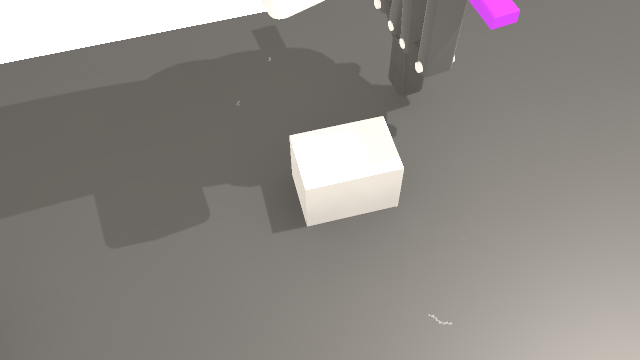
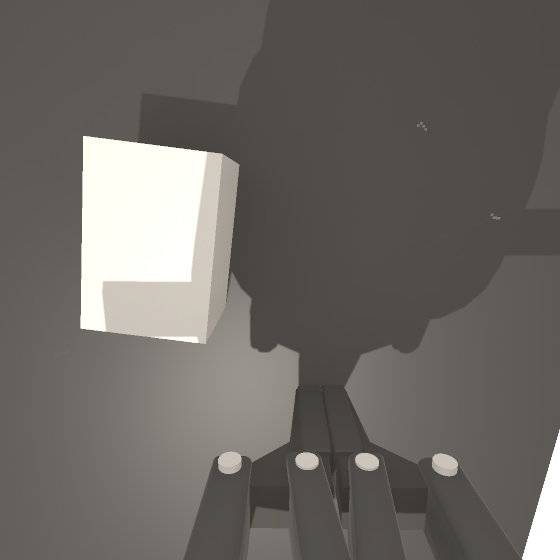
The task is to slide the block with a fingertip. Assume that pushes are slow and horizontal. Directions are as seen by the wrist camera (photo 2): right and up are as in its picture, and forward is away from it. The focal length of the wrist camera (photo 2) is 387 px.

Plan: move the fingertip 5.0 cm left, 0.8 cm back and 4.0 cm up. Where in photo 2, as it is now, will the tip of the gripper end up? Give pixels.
(135, 262)

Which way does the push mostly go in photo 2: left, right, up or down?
left

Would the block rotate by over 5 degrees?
Yes.
